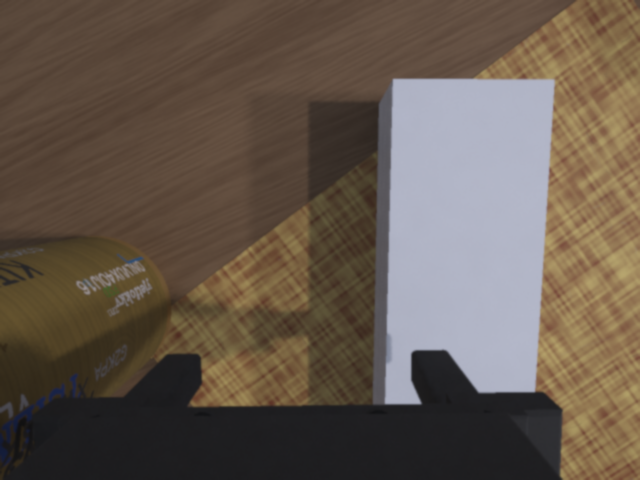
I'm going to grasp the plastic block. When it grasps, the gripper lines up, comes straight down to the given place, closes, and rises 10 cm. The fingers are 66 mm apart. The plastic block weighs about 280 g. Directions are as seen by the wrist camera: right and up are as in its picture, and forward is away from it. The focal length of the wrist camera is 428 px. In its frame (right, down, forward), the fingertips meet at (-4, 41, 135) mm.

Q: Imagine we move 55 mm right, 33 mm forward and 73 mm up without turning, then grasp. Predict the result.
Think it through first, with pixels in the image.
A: Open fingertips: (363, 159) and (532, 155)
Their height above the table: 18 mm
Way in: clear.
The fingers overlap it by 22 mm from their tips.
Width at the pads: 53 mm
Once gripped, the pads press on it head-on.
Weight: about 280 g
Center of mass: (448, 277), 48 mm horizontally from the middle of where it's gripped
The pads can hold that.
Answer: It's held firmly, and lifts cleanly.

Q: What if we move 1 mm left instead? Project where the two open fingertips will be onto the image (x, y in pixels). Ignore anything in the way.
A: (197, 370) and (406, 367)

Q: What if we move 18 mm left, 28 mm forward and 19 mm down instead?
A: (174, 397) and (346, 395)

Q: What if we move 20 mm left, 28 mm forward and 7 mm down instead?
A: (170, 365) and (342, 362)

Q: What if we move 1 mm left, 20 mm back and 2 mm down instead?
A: (176, 401) and (422, 398)

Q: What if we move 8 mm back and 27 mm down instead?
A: (196, 466) and (417, 464)

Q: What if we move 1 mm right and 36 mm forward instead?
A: (229, 343) and (395, 340)
